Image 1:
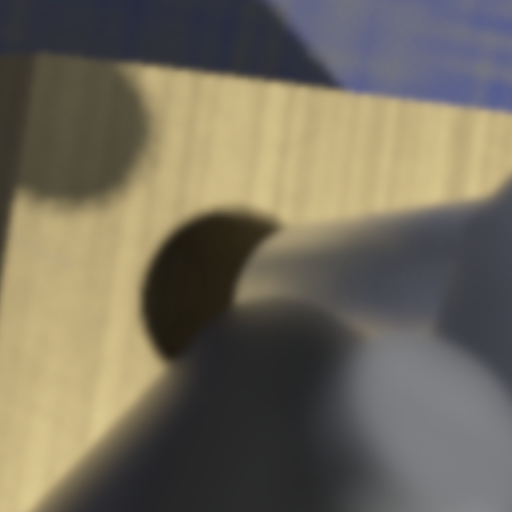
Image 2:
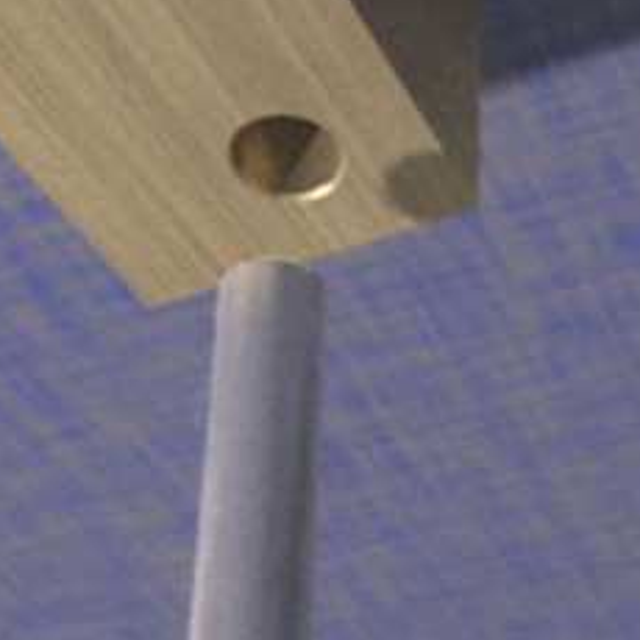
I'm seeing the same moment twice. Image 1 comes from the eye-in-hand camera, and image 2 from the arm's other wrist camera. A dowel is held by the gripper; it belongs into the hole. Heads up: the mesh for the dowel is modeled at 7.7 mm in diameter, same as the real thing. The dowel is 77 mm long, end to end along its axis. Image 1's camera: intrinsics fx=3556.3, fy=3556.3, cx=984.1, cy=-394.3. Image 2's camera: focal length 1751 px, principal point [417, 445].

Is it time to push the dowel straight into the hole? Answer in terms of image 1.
Not yet. Tilt the dowel's tail end 4° down in the image, pivoting on its tip. Then guide it straight in.
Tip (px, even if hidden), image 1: [308, 306]
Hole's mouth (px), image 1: [228, 296]
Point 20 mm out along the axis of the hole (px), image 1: [366, 313]
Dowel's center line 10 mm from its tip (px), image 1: [388, 299]
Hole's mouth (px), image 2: [286, 159]
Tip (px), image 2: [274, 280]
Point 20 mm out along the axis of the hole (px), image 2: [266, 367]
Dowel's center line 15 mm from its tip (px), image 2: [262, 460]
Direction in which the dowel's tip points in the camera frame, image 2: [0.01, -0.85, 0.53]
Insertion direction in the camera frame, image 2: [0.03, -0.81, 0.59]
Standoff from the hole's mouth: 12.1 mm
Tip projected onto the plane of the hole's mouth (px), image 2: [286, 158]
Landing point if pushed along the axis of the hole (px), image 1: [227, 296]

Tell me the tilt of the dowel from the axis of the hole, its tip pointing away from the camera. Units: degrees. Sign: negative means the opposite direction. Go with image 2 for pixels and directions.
-4

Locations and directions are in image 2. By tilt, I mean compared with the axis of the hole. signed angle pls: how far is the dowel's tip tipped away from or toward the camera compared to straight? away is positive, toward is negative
-4°
